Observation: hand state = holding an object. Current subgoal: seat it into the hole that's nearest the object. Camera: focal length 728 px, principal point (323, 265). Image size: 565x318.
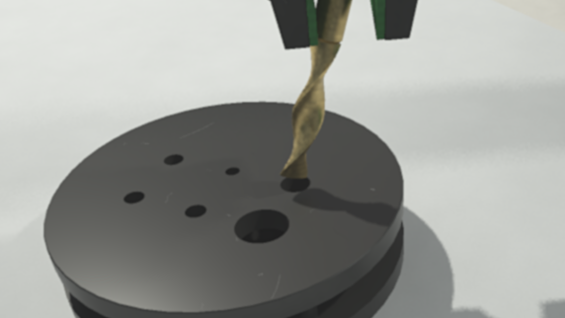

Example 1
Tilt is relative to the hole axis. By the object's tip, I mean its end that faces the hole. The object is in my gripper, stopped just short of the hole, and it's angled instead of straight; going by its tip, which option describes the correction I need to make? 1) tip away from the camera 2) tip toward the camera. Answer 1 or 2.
1
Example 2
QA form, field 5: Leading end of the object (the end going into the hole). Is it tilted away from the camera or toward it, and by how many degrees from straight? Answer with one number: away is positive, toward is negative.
-9.4°
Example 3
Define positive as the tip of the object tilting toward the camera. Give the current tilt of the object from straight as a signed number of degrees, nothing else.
9.4
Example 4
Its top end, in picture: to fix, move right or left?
left
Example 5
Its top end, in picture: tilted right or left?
right
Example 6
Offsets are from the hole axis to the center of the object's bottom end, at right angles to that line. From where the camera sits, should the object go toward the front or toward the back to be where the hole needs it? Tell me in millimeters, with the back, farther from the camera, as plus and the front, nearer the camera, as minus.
+3.1 mm
